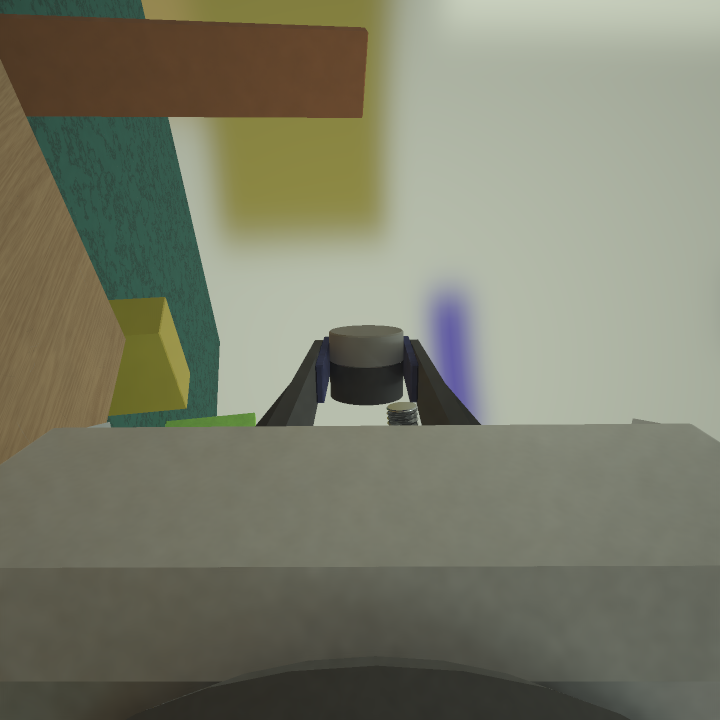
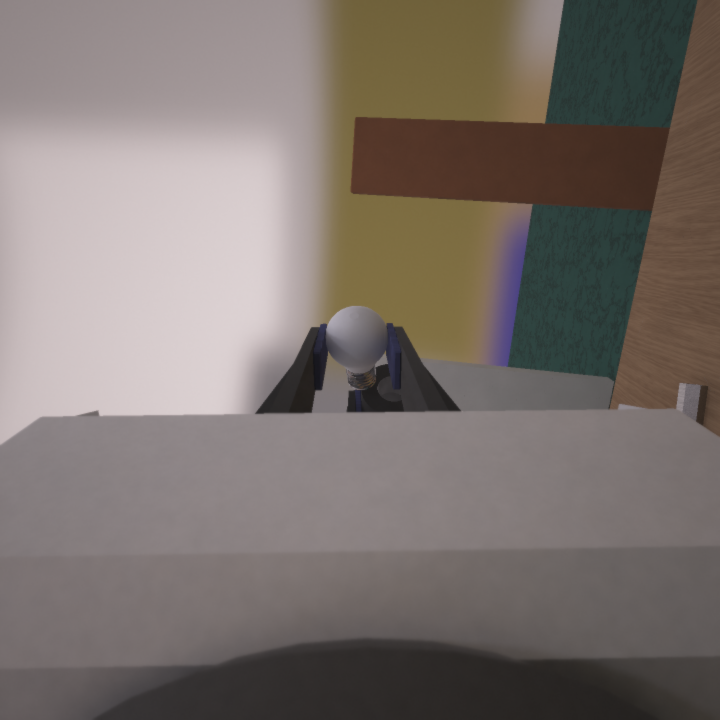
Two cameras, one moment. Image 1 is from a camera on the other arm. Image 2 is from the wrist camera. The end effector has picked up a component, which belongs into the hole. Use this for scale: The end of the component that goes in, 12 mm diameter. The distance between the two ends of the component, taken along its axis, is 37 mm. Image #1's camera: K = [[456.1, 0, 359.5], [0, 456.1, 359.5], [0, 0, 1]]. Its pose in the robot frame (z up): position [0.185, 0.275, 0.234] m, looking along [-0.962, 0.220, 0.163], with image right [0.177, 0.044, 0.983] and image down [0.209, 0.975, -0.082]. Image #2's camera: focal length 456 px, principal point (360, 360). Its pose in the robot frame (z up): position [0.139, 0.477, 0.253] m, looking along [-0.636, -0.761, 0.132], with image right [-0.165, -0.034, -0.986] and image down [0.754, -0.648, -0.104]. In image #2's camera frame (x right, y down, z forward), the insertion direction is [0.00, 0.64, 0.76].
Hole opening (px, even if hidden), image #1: (366, 394)
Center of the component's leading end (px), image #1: (401, 405)
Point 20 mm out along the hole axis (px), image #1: (367, 444)
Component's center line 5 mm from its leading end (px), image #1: (402, 418)
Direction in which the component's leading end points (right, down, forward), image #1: [-0.09, -0.98, -0.19]
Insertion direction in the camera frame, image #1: [-0.01, -0.98, -0.21]
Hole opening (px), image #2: (393, 388)
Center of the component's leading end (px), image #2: (361, 379)
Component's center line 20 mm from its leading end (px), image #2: (358, 348)
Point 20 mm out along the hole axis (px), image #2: (396, 357)
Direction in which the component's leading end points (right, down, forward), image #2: [0.07, 0.62, 0.78]
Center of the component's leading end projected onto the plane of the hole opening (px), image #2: (361, 386)
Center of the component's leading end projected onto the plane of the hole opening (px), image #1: (401, 393)

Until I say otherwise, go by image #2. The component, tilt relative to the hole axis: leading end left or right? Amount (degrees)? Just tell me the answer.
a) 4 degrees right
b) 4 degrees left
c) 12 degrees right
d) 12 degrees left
a

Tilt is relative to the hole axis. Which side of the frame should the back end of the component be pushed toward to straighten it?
Right

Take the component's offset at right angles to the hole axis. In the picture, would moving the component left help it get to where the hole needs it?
No

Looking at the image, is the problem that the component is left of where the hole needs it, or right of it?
It's left of it.

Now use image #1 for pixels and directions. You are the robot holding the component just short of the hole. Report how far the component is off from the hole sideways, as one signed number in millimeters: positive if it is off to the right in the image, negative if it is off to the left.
+13.0 mm

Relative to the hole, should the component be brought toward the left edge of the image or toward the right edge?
It should be brought toward the left edge.
